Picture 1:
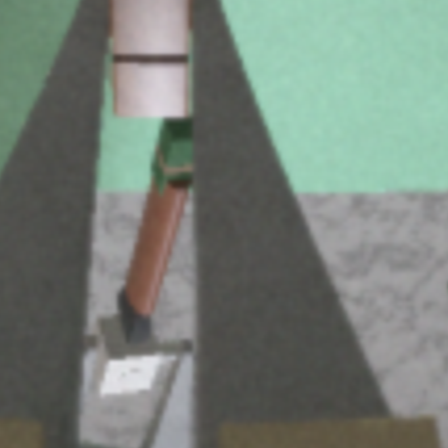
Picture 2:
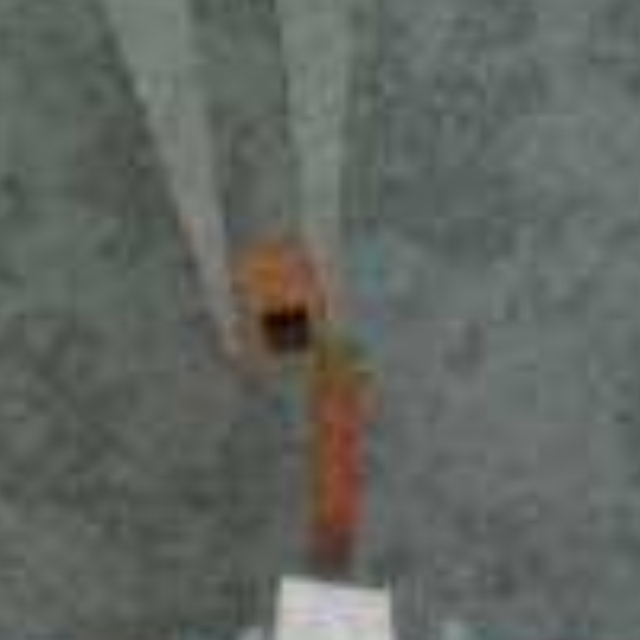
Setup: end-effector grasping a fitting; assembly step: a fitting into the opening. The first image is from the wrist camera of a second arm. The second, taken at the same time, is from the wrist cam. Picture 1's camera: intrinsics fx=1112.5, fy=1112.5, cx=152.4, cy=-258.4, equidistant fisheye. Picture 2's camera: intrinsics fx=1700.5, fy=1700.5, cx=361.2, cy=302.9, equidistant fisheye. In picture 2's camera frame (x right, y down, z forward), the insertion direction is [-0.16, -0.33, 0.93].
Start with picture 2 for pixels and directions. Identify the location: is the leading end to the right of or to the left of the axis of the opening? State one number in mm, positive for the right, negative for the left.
4.1

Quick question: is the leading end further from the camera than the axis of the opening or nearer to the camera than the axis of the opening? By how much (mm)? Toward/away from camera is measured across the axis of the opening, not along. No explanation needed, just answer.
2.7 mm further

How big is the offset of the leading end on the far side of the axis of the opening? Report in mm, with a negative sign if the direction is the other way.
2.7

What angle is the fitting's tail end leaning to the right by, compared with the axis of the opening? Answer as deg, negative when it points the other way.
-10

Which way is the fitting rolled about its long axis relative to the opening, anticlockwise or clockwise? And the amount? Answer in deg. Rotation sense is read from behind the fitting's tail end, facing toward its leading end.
Can't tell exactly from this view: somewhere between 41° clockwise and 2° clockwise. A closer look or another angle would help.

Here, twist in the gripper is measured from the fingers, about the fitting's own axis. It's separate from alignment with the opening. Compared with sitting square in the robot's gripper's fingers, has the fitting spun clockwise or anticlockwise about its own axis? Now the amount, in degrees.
Can't tell exactly from this view: probably between 43° clockwise and 5° clockwise. I'd look again from closer, or from another side.

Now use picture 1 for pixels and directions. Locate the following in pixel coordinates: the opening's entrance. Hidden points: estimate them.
(152, 93)

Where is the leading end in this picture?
(185, 127)

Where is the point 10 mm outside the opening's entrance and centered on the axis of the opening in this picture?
(153, 144)

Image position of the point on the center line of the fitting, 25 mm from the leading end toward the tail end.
(157, 231)

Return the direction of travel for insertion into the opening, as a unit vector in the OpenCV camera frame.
[-0.01, -0.92, -0.40]

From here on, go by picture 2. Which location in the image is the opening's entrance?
(286, 330)

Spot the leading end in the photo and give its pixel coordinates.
(334, 361)

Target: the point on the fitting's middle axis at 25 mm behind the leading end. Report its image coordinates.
(332, 461)

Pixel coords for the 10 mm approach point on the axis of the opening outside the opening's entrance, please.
(297, 359)

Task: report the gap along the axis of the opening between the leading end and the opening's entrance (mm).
8.2

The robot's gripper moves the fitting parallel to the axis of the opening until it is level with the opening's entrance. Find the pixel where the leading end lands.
(325, 337)

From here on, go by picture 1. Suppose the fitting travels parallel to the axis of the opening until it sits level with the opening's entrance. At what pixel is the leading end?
(185, 85)
